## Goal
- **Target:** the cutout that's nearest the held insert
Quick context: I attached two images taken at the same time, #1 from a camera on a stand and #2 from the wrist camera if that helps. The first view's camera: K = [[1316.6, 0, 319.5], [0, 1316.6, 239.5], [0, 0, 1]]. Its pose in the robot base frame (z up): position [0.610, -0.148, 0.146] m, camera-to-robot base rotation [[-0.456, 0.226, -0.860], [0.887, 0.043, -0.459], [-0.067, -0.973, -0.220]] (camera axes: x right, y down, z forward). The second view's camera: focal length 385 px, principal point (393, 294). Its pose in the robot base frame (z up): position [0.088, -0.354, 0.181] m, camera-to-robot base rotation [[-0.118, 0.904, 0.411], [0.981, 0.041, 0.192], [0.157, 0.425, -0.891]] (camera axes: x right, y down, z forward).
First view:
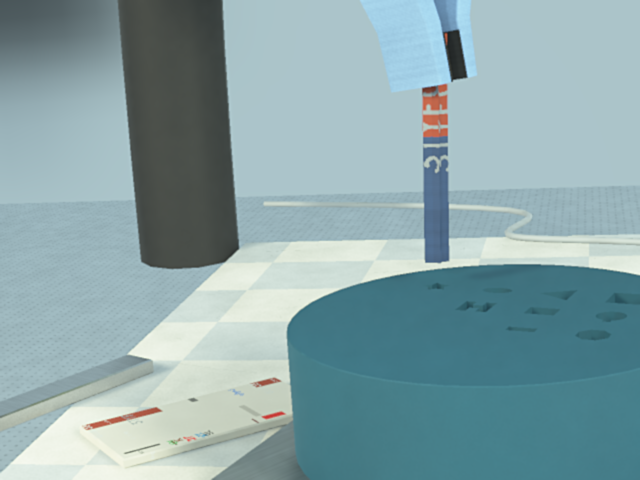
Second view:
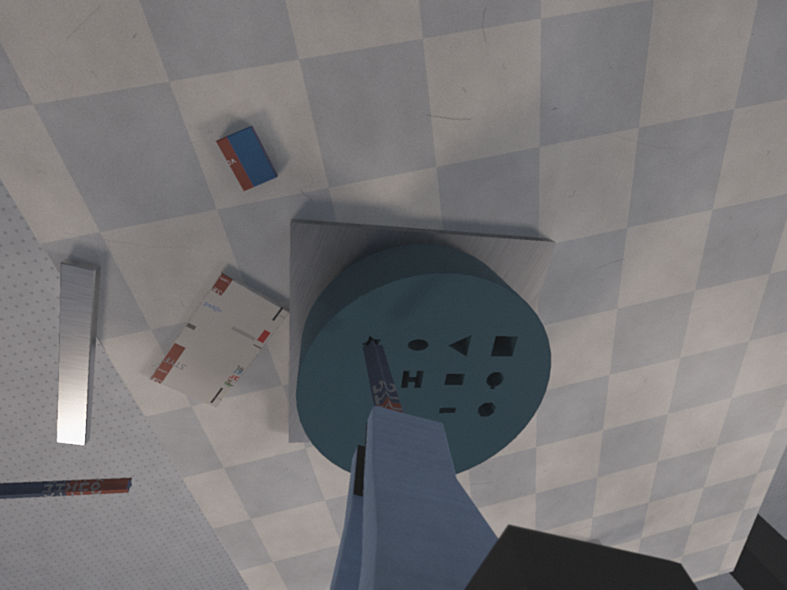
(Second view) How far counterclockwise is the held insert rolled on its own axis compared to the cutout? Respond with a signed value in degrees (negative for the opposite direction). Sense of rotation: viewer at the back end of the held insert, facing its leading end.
-12
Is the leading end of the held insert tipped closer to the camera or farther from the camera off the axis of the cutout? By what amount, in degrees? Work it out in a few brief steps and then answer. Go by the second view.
If it were straight, the held insert would be seen about 34° from end-on
It's seen about 28° from end-on
Its back end leans 34 - 28 = 6° closer to the camera, so its leading end points farther from the camera
Answer: farther, 6°
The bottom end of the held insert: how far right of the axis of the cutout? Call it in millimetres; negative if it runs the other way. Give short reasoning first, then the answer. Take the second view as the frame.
Leading end at (372, 348), cutout at (372, 344)
Gap along the axis ≈ 8.5 mm
Pushed straight in, it lands at (370, 339)
Its miss has a component of 0.3 px left
Scale that way ≈ 2.07 px/mm
Offset = 0.3 / 2.07 = 0.1 mm
Answer: -0.1
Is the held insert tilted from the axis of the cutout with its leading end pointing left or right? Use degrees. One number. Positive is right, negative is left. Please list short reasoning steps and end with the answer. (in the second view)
Leading end at (372, 348)
30 mm back along its center line: (381, 384)
If it were straight, that would be at (380, 390)
The difference has a component of 1.8 px right
At about 2.56 px/mm, that's 1.8 / 2.56 = 0.7 mm
Its back end leans asin(0.7 / 30) = 1° that way, so its leading end points left
Answer: -1
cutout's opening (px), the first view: (436, 286)
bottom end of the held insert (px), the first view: (435, 261)
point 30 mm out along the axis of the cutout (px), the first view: (432, 204)
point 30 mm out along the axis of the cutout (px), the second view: (379, 383)
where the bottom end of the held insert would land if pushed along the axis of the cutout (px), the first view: (436, 284)
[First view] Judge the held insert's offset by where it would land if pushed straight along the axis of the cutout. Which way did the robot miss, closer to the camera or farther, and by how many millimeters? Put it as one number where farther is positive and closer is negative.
+2.9 mm
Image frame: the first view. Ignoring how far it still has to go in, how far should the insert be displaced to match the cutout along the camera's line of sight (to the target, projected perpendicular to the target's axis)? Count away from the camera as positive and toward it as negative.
-2.9 mm
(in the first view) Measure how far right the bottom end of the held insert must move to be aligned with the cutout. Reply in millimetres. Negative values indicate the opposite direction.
-0.3
